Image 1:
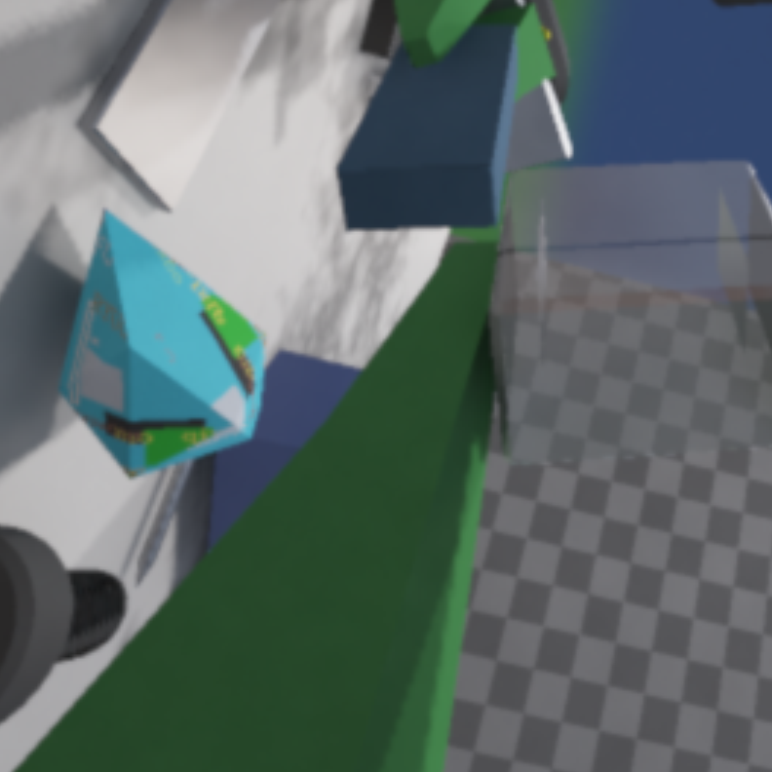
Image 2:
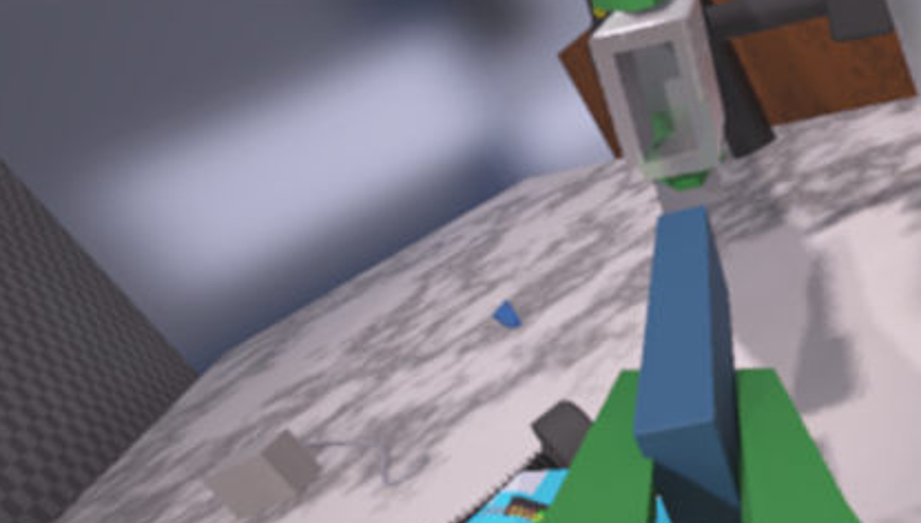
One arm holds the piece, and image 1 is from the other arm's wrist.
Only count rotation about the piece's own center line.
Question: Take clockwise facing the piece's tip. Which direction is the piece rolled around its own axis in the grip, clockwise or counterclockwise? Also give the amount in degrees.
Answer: Clockwise, 14 deg
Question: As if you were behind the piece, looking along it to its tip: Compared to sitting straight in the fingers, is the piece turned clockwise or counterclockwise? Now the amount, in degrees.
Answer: Counterclockwise, 14 deg
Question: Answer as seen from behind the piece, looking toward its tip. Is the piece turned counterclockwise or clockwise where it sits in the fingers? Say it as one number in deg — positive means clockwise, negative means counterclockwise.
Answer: -14
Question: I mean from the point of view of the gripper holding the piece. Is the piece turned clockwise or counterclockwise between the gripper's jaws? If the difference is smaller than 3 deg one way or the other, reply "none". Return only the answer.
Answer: Counterclockwise
